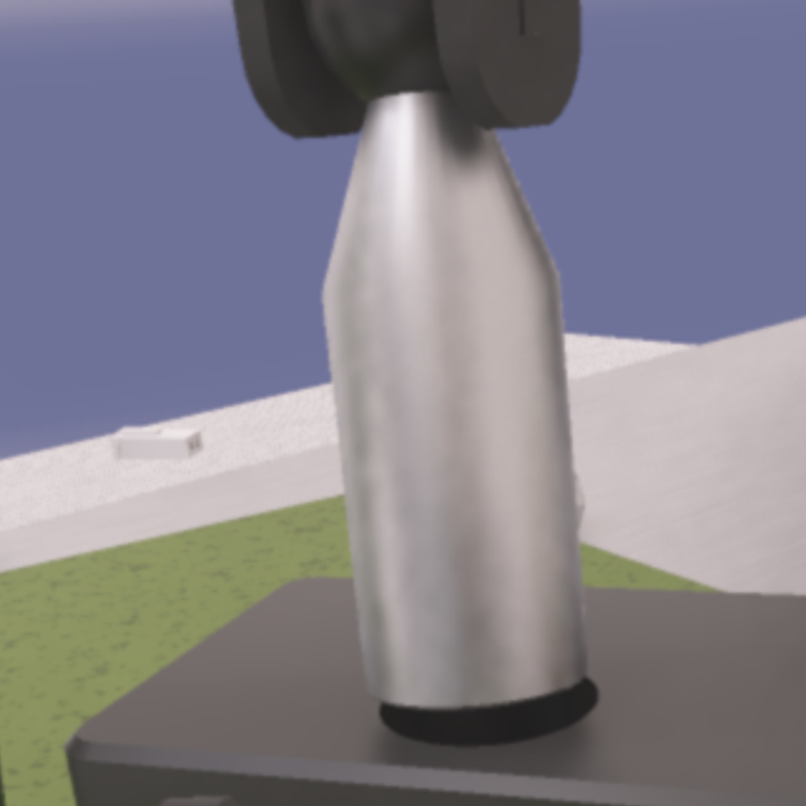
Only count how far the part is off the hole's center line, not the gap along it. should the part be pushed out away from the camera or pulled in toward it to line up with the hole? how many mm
pushed out away from the camera, 2.2 mm
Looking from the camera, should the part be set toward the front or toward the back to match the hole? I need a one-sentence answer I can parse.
It should be set toward the back.
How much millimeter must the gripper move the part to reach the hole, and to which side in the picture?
1.0 mm to the right
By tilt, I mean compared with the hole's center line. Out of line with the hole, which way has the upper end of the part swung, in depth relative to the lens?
Away from the lens
